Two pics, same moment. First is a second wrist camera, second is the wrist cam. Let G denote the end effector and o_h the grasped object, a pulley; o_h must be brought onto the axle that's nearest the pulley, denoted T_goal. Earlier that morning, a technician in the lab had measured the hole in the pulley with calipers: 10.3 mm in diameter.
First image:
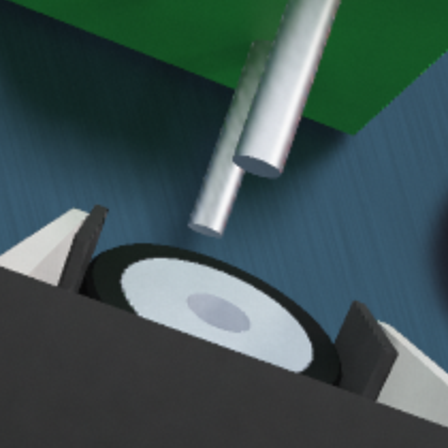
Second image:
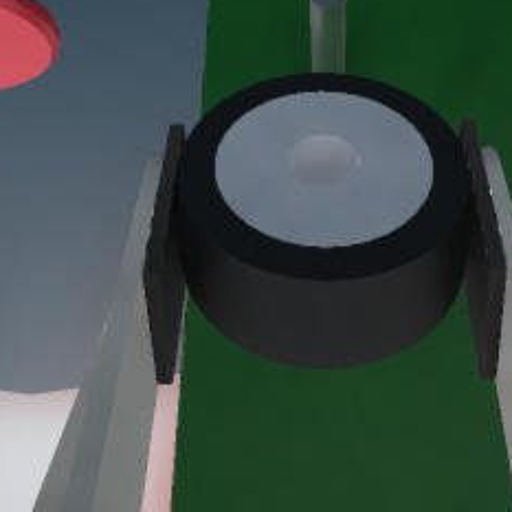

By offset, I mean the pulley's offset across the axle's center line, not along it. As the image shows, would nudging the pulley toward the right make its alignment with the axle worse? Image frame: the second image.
No

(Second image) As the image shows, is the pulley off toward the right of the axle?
No

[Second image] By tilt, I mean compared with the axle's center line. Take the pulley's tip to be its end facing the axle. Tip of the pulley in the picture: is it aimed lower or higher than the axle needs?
lower

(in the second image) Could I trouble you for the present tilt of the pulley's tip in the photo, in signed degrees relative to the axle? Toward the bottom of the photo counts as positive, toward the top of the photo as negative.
+33°

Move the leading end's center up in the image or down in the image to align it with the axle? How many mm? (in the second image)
down, 1.0 mm

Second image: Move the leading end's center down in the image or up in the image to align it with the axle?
down
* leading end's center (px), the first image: (219, 312)
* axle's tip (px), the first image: (256, 166)
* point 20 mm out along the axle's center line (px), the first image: (213, 291)
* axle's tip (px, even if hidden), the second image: (335, 286)
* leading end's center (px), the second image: (322, 241)
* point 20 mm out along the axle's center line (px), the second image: (336, 253)
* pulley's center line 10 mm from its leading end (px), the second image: (323, 181)
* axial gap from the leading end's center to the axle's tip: 22.4 mm
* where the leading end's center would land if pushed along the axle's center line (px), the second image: (323, 279)
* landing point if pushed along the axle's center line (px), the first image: (267, 173)

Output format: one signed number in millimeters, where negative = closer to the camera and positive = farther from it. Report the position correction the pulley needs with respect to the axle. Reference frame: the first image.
-1.2
